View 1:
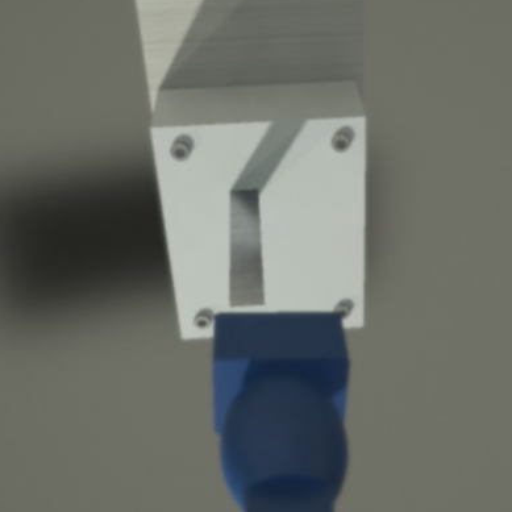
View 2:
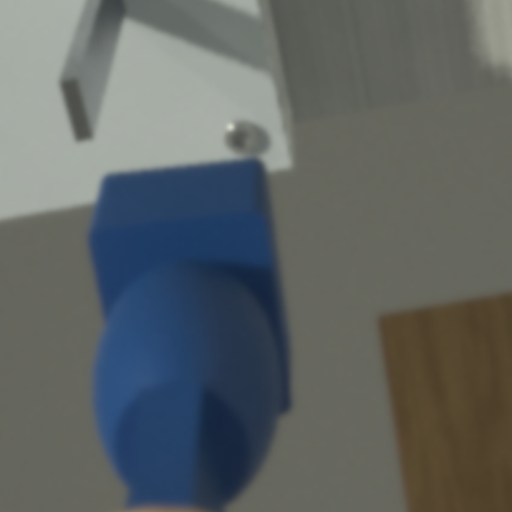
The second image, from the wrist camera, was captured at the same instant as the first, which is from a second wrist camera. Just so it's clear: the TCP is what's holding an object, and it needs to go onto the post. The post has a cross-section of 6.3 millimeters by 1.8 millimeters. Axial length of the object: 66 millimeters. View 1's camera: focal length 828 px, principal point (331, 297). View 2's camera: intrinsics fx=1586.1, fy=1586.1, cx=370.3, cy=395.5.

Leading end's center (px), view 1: (277, 347)
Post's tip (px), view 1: (247, 302)
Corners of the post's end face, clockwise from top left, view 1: (229, 299), (264, 297), (264, 304), (230, 307)
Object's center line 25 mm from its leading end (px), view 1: (286, 479)
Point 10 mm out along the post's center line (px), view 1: (248, 336)
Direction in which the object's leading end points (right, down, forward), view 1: [-0.10, -0.58, 0.81]
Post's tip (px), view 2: (76, 110)
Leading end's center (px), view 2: (198, 263)
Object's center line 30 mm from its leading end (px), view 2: (181, 465)
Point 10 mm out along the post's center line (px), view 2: (64, 150)
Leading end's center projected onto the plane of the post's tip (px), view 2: (209, 134)
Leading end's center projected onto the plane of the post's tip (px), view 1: (269, 243)

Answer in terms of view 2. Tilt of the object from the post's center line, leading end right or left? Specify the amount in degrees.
0°

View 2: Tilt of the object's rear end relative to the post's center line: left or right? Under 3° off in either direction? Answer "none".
none

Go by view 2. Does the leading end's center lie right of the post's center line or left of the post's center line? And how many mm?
Right, 12.9 mm

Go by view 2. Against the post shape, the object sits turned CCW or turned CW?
CW

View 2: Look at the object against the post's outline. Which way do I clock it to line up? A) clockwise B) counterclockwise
B

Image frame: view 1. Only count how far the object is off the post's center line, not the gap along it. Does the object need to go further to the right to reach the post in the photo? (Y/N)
N

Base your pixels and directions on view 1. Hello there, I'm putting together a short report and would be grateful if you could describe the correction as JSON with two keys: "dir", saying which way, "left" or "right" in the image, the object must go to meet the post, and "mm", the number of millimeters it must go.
{"dir": "left", "mm": 4.4}
